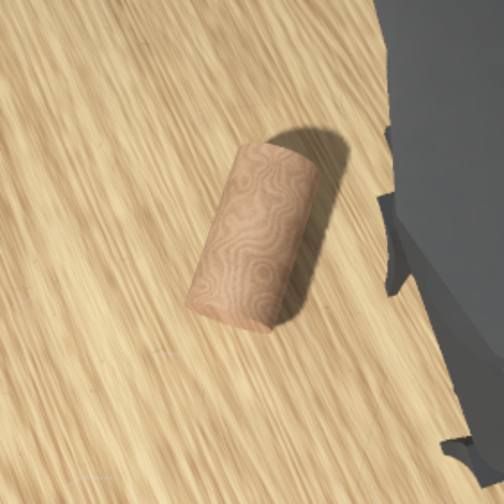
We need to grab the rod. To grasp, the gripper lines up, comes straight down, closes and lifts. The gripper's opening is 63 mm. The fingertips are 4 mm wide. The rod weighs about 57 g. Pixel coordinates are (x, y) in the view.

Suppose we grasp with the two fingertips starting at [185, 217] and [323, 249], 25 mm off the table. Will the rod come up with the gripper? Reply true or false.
true
